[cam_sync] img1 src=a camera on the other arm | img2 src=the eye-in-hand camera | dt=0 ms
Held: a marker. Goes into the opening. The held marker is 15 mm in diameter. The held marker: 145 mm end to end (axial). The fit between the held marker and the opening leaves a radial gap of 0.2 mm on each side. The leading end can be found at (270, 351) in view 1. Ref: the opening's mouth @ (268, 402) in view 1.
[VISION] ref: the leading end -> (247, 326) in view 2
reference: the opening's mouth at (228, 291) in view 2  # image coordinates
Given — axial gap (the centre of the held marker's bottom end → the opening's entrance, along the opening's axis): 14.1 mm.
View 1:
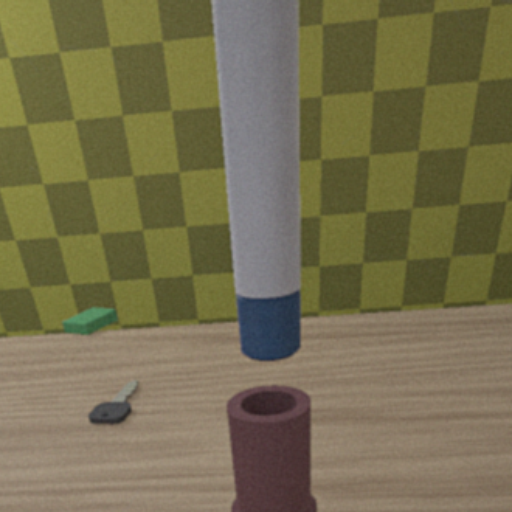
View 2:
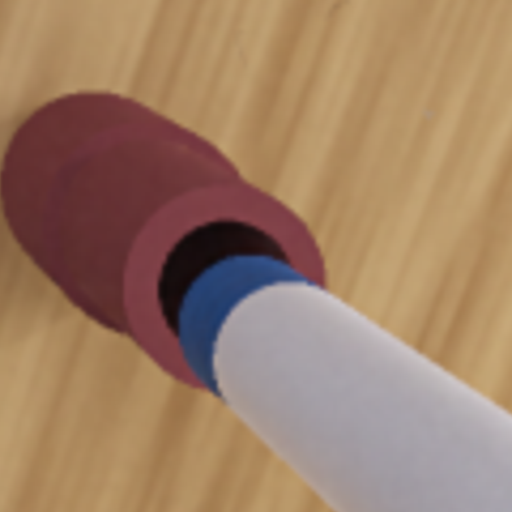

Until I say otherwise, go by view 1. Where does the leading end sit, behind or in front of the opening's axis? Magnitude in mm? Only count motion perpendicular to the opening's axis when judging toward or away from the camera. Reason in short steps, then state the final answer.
View 1: leading end at (270, 351), opening at (268, 402)
View 2: leading end at (247, 326), opening at (228, 291)
Let g be the gap along the axis, d the offset away from view 1's camera, and s the offset to the right in view 1
s ≈ 1.2 mm
In view 1 it looks 12.2 mm out along the axis: 0.91 g + 0.42 d = 12.2
In view 2 it looks 3.6 mm out along the axis: 0.33 g + 0.9 d + 0.29 s = 3.6
Solving: g = 14.1 mm, d = -1.6 mm
Final answer: 1.6 mm in front

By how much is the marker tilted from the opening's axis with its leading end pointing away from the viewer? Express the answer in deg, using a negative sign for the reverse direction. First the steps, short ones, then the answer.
If it were straight, the marker would be seen about 70° from end-on
It's seen about 70° from end-on
Its rear end leans 70 - 70 = 0°
Final answer: 0
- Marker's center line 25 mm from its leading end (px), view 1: (265, 236)
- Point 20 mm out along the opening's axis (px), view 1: (264, 325)
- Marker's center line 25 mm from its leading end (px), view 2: (324, 387)
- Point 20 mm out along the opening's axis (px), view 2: (282, 333)
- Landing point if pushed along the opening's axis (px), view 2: (211, 296)
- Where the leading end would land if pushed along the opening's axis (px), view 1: (273, 404)
